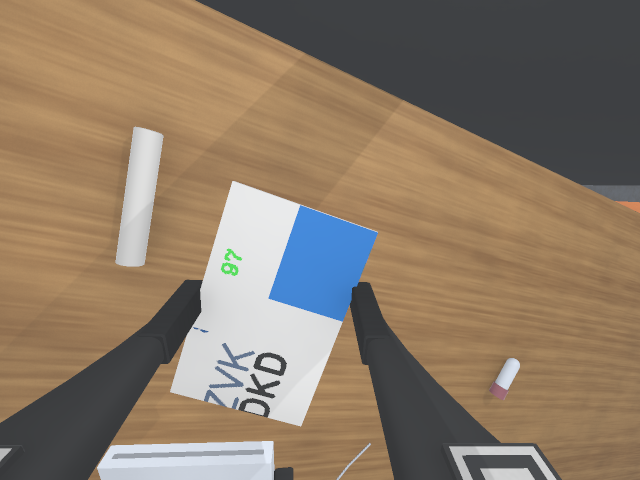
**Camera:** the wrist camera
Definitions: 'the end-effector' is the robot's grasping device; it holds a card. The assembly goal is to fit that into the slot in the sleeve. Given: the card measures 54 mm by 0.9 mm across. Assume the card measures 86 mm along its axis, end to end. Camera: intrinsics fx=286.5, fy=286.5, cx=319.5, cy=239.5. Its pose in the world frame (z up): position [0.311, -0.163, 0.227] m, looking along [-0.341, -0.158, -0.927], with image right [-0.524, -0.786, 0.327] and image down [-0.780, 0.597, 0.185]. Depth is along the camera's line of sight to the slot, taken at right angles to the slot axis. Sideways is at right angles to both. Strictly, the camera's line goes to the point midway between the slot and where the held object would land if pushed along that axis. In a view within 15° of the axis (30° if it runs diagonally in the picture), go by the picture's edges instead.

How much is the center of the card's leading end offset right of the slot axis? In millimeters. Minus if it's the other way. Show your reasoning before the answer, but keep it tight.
Tip at x=237, y=409, slot at x=189, y=454
Gap along the axis ≈ 8.6 mm
Pushed straight in, it lands at x=238, y=424
Its miss has a component of 53.9 px right
Scale that way ≈ 2.88 px/mm
Offset = 53.9 / 2.88 = 18.7 mm
Answer: +18.7
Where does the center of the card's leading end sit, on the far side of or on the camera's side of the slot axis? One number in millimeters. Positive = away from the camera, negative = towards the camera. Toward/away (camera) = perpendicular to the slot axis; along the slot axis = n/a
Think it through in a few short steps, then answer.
Tip at x=237, y=409, slot at x=189, y=454
Gap along the axis ≈ 8.6 mm
Pushed straight in, it lands at x=238, y=424
Its miss has a component of 10.1 px away from the camera
Scale that way ≈ 2.31 px/mm
Offset = 10.1 / 2.31 = 4.4 mm
Answer: +4.4
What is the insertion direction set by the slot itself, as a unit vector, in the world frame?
[-0.83, 0.53, -0.14]
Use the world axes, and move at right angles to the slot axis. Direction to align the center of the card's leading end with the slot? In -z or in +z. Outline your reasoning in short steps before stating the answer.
Move right ≈ -18.7 mm, along [-0.52, -0.85, -0.11]
Move away from the camera ≈ -4.4 mm, along [0.17, 0.02, -0.98]
z: -18.7 × -0.11 + -4.4 × -0.98 = 6.4 mm
Answer: +z
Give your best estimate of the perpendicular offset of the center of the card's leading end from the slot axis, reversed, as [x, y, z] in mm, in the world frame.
[9.1, 15.8, 6.3]
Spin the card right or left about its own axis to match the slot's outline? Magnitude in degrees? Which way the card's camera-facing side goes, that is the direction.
Right, 1 degree
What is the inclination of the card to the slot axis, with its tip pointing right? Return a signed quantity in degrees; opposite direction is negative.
-20
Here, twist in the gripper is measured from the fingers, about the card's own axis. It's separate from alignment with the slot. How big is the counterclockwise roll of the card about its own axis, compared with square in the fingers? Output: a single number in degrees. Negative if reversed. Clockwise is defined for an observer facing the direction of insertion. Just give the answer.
+1
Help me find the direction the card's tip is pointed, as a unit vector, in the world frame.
[-0.60, 0.79, -0.09]
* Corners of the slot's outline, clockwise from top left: x=116, y=453, x=262, y=449, x=262, y=454, x=112, y=458
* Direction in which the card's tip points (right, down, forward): [-0.34, 0.93, 0.17]
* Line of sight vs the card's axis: 47 degrees
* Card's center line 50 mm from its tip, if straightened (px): x=227, y=300
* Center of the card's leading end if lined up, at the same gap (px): x=186, y=437
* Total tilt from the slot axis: 20 degrees
